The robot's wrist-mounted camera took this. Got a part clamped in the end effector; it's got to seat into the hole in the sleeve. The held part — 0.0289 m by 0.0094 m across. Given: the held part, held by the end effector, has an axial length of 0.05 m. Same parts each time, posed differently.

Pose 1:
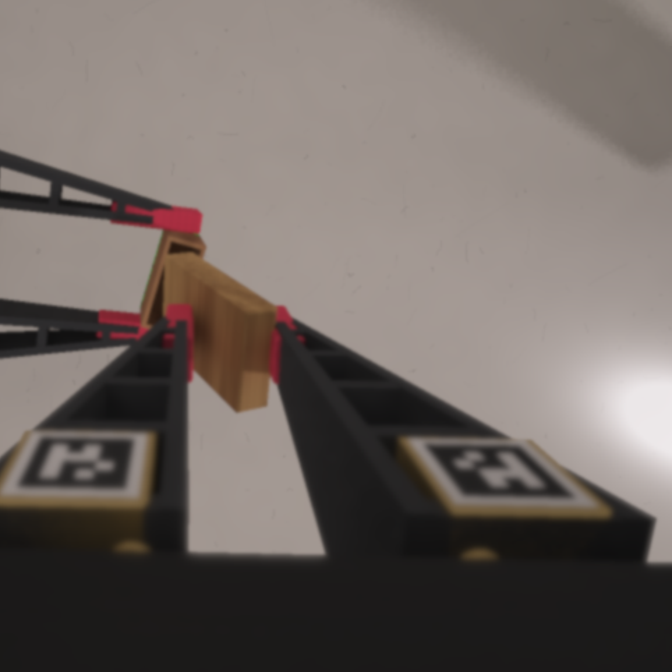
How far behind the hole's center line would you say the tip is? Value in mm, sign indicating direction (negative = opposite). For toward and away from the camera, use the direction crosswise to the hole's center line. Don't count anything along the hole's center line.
0.0

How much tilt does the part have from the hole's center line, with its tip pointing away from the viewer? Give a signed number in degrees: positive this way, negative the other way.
-12

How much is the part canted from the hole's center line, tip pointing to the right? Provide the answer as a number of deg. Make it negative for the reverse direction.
-18

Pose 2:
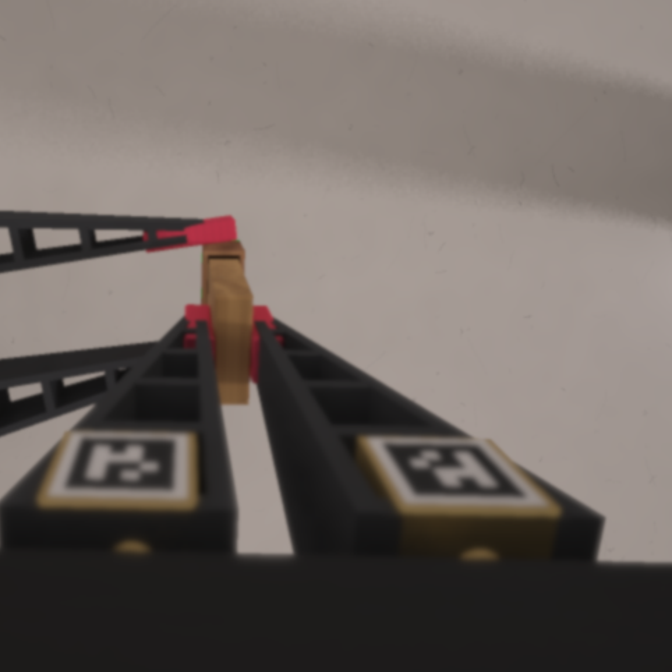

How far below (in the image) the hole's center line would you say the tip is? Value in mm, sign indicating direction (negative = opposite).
0.2

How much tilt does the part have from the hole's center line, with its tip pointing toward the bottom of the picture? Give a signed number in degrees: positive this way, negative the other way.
0

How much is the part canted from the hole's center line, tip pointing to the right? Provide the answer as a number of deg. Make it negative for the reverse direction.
0

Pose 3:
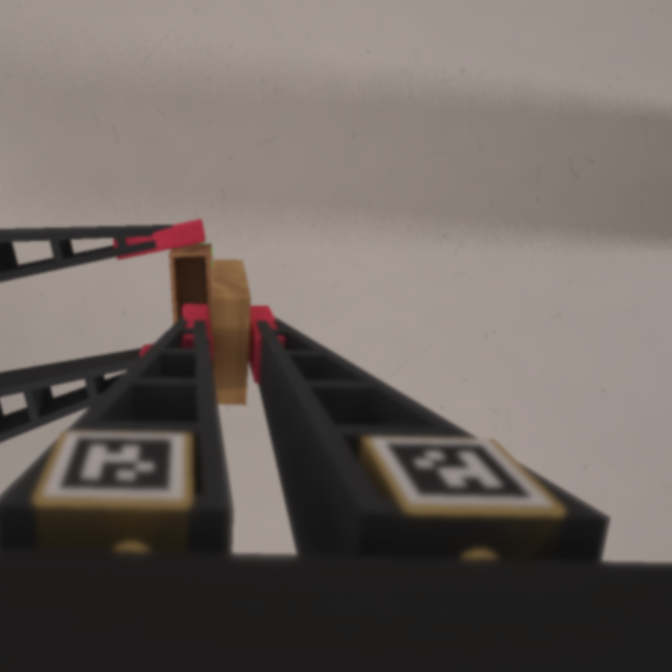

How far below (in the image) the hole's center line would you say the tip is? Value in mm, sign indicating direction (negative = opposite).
-0.4

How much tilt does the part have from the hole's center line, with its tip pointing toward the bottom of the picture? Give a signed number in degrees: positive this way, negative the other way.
-3

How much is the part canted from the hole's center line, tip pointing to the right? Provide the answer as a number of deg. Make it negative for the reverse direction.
-2

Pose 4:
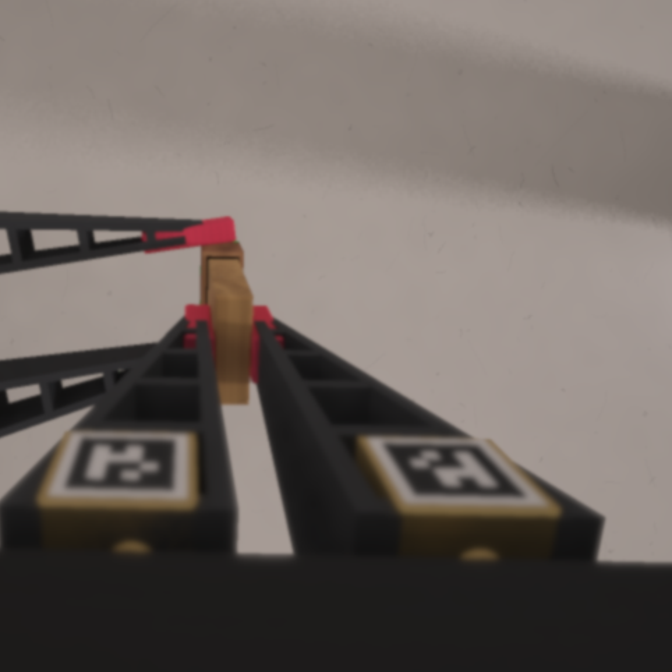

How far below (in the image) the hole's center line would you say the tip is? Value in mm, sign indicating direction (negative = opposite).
0.0

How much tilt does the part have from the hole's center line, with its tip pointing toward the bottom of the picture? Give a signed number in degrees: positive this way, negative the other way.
0

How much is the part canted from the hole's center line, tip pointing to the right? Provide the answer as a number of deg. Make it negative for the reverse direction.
0

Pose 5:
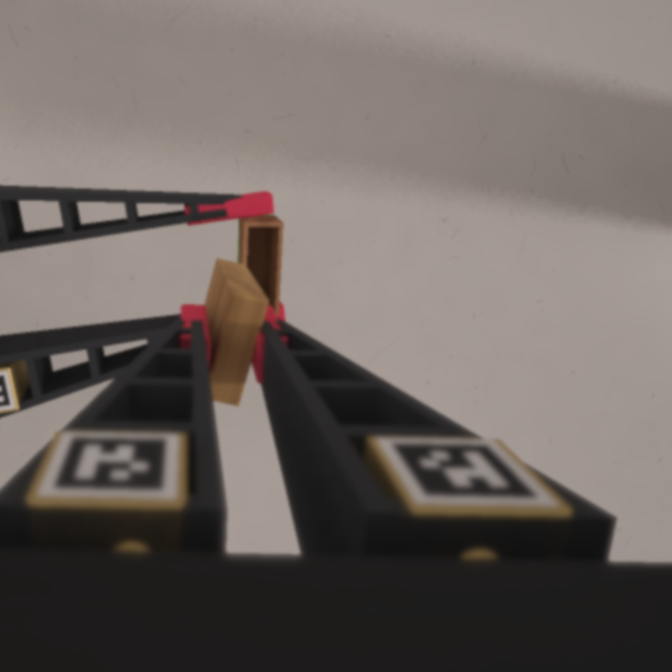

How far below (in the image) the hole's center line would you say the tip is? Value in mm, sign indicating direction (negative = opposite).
7.8

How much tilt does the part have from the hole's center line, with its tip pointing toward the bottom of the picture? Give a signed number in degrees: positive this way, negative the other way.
0

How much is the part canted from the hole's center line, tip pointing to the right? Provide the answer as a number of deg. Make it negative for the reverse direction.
-2

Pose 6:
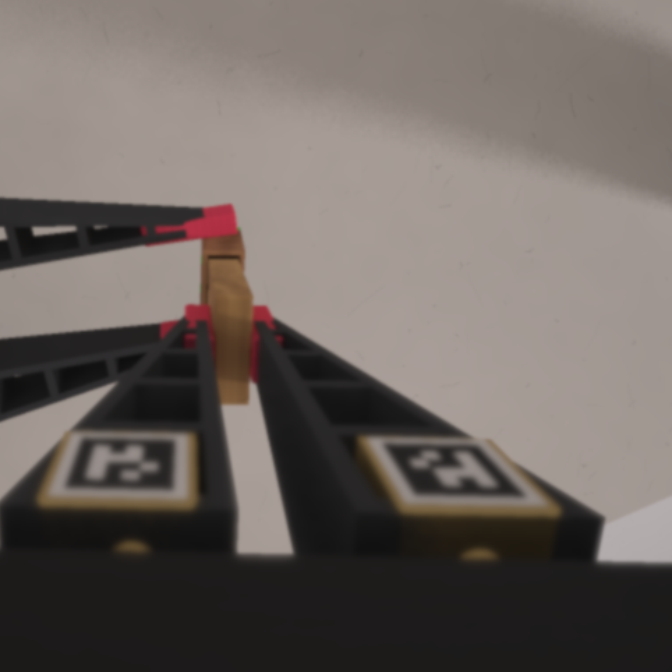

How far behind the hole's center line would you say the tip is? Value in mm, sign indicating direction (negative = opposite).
0.3

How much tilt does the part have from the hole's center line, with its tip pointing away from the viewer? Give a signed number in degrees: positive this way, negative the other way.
11

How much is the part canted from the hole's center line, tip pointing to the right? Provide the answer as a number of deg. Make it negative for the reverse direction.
-1
